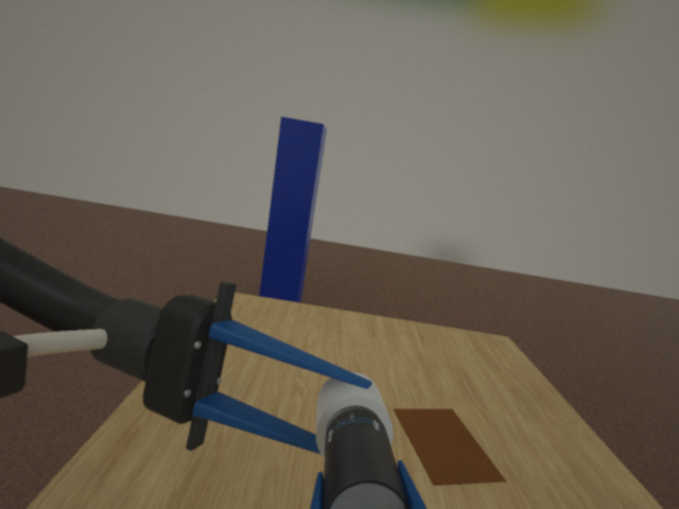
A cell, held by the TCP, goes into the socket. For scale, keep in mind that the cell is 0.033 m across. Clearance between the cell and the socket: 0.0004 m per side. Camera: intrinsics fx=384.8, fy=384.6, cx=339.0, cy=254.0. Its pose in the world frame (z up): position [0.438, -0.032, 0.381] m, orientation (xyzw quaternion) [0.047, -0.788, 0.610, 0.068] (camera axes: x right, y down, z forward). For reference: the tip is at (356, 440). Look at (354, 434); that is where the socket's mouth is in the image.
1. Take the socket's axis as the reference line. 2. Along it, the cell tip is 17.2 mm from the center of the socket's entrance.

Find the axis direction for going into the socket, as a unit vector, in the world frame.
[0.00, -0.97, -0.23]

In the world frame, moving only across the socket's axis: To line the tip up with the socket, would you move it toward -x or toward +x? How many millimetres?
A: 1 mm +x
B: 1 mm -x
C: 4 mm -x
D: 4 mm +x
B

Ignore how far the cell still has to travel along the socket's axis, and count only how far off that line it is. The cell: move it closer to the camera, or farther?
Farther

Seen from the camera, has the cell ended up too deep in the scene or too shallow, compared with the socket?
Too shallow

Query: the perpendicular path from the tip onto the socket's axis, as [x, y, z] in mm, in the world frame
[-1.4, 1.2, -5.3]

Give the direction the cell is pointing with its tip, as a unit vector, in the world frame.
[-0.03, -0.97, -0.23]

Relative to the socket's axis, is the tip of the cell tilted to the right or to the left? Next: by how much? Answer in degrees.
right, 1°

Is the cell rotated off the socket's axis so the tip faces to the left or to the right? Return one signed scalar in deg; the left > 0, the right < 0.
-1
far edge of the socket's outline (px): (359, 463)
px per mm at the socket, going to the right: 1.8
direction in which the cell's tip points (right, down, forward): [-0.02, -0.02, 1.00]
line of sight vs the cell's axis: 27°
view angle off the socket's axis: 27°
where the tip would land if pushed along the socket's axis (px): (353, 424)
